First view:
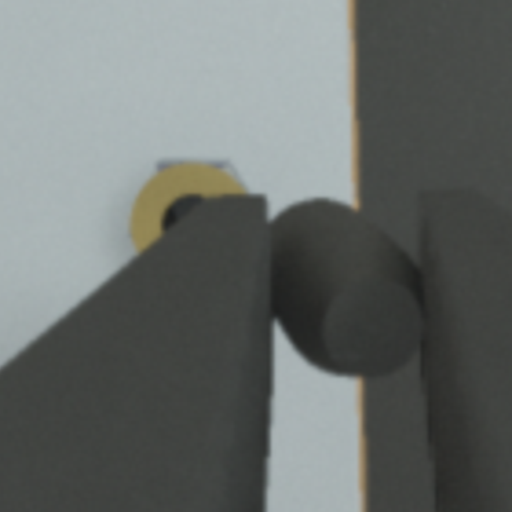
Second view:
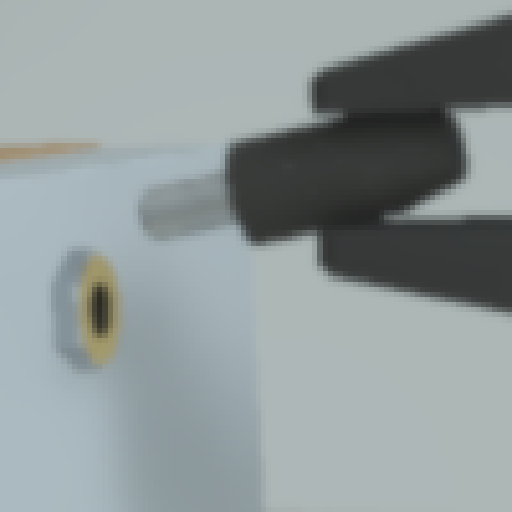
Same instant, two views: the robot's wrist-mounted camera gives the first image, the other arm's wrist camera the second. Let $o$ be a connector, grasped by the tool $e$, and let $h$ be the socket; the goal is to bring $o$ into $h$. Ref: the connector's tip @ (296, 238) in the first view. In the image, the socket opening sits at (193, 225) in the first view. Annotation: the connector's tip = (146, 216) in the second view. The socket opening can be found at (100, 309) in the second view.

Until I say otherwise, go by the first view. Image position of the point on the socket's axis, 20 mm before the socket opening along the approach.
(172, 273)

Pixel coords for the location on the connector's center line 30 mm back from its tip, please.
(364, 317)

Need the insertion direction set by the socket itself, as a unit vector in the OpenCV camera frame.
[-0.02, -0.20, 0.98]

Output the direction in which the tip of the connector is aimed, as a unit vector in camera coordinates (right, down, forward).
[-0.20, -0.19, 0.96]

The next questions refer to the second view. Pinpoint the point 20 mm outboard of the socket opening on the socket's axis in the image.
(285, 306)

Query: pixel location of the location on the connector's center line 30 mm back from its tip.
(424, 153)

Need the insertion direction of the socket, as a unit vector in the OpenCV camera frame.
[-0.95, -0.01, 0.31]

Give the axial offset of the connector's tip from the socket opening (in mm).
6 mm

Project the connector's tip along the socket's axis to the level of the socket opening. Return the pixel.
(95, 218)

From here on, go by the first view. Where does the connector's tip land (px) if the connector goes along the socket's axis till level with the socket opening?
(298, 226)

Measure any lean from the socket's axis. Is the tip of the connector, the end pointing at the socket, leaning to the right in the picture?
No

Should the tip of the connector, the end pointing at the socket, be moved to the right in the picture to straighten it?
Yes

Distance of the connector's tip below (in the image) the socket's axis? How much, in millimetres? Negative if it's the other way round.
0

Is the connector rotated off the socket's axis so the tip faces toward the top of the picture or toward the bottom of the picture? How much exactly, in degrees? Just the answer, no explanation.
Down, 0.5 deg

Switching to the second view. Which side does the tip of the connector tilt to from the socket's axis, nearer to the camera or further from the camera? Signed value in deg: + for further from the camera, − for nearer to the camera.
+1.1
